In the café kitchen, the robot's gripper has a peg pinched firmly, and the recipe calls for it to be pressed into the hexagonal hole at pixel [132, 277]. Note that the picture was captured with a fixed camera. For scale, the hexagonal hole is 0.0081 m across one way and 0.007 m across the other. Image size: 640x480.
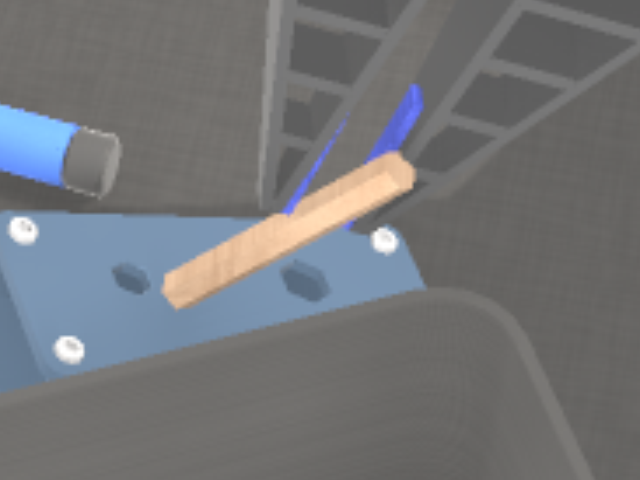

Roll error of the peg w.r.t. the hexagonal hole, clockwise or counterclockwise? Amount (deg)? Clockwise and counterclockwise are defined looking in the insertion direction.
Can't tell exactly from this view: probably between 24.0° clockwise and 6.0° counterclockwise. I'd look again from closer, or from another side.
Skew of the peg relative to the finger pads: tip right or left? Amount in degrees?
Left, 19.8°
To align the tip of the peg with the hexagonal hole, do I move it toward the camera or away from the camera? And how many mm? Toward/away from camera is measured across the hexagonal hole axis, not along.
Away, 3.7 mm
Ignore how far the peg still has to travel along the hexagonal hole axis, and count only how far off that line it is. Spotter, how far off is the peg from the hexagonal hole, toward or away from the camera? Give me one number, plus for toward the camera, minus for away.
+3.7 mm
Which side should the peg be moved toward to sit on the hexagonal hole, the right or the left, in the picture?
left
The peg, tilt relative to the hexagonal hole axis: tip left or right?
Left
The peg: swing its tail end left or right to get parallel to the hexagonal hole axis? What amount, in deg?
Left, 23.8°
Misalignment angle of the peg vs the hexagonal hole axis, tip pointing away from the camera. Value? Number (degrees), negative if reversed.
4.8
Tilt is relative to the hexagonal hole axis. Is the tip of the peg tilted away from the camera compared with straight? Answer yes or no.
yes
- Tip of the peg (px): (177, 291)
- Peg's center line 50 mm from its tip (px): (368, 187)
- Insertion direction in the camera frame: [-0.38, 0.58, 0.72]
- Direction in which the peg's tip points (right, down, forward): [-0.67, 0.28, 0.68]
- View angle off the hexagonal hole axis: 49.4°
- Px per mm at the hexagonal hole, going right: 5.3
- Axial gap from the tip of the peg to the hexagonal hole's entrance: 5.6 mm
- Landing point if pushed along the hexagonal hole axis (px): (165, 311)
